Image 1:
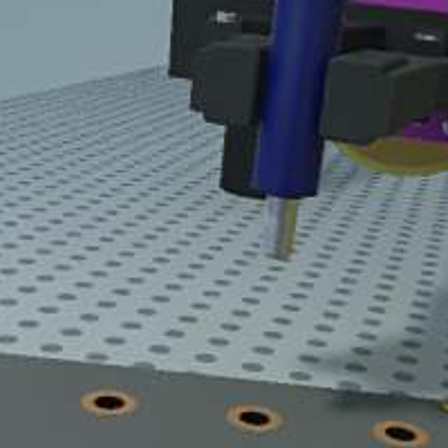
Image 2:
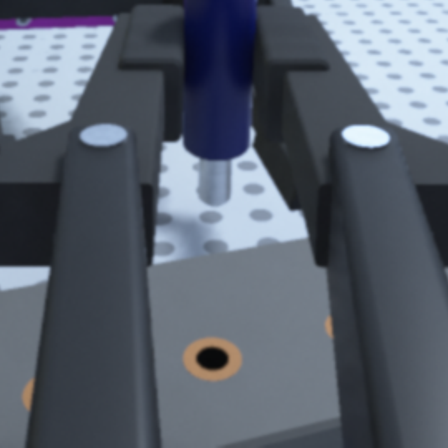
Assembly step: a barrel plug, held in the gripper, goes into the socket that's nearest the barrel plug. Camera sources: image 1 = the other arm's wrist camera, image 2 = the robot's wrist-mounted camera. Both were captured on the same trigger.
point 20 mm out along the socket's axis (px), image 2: [214, 257]
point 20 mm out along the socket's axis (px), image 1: [267, 317]
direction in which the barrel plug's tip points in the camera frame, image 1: [-0.11, 0.92, 0.37]
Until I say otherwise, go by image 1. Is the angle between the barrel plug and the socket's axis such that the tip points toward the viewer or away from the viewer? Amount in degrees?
6 degrees toward
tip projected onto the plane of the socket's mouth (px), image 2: [211, 358]
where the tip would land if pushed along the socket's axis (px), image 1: [255, 418]
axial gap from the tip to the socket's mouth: 31.0 mm
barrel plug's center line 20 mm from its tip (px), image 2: [217, 92]
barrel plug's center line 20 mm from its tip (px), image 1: [292, 135]
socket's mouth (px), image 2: [212, 358]
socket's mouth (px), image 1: [254, 418]
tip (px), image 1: [275, 257]
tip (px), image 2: [214, 199]
